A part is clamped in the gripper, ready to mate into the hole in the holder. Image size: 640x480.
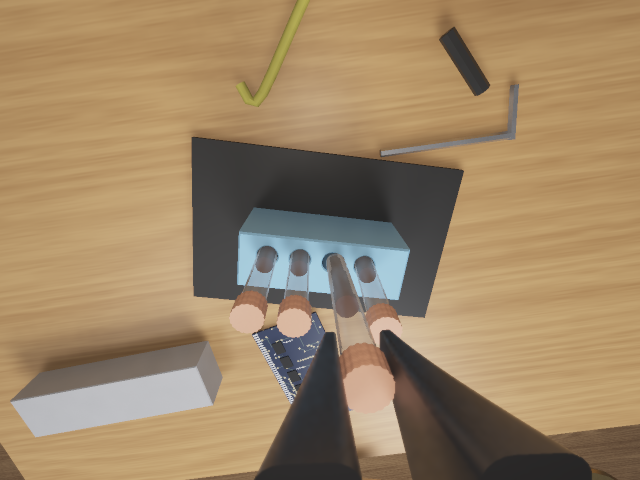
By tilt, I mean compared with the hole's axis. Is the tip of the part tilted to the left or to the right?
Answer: The tip is tilted to the left.
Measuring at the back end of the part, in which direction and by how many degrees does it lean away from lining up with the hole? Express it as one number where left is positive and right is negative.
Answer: -1.8°
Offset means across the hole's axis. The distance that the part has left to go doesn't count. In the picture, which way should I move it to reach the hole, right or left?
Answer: left
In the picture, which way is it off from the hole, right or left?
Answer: right
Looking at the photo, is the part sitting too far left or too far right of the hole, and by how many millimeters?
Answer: Too far right, 1.6 mm
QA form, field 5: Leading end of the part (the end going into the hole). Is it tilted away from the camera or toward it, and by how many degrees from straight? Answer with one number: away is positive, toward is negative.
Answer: 8.2°
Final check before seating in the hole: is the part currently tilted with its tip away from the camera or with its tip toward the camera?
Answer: It is tilted with its tip 8.2° away from the camera.
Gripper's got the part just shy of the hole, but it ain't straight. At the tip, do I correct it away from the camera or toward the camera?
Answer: Toward
